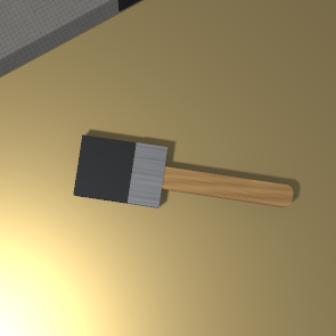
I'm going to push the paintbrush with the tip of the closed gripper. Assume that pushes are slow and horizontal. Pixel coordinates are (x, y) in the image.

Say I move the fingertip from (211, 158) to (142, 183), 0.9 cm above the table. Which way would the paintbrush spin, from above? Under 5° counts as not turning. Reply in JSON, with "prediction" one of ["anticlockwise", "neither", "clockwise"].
{"prediction": "neither"}
